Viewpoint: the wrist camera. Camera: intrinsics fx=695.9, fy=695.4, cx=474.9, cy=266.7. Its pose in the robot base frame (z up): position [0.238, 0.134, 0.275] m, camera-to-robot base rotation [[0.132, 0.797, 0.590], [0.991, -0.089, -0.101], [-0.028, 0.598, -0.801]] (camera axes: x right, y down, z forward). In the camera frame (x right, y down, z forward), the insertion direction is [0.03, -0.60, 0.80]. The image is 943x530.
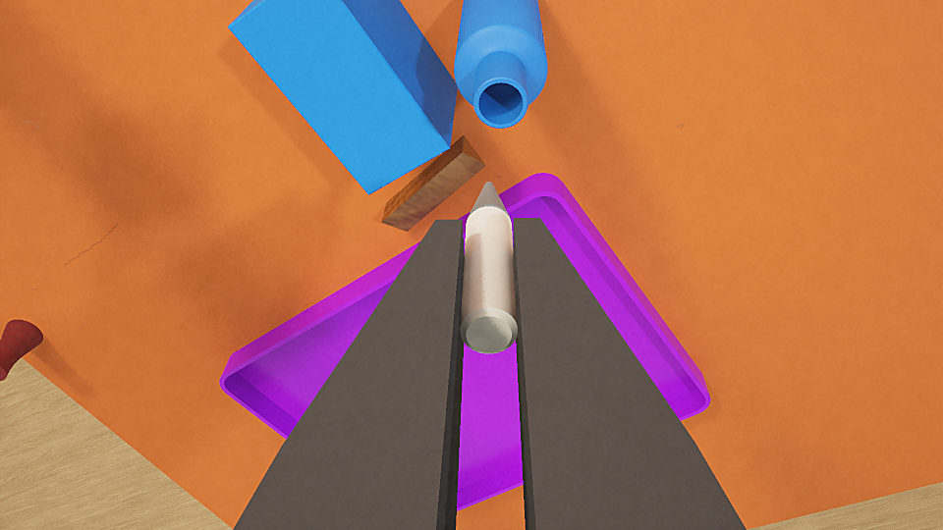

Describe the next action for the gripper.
Swing the held part's back end 5° away from the camera, pivoting on its tip. Move the held part 2.7 mm right and 2.4 mm toward the camera. Then push it straight in.
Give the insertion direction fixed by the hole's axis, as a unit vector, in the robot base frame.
[0.00, 0.00, -1.00]
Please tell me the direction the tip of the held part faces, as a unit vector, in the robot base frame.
[0.09, -0.02, -1.00]
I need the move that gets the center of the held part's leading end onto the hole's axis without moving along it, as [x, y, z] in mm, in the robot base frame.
[-2.0, 3.0, 0.0]
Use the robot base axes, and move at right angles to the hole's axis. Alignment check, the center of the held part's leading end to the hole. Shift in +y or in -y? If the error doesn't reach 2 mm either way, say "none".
+y
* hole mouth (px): [500, 103]
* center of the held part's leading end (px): [488, 185]
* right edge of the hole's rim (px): [523, 104]
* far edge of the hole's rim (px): [500, 124]
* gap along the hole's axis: 39.5 mm
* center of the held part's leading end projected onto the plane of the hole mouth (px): [490, 112]
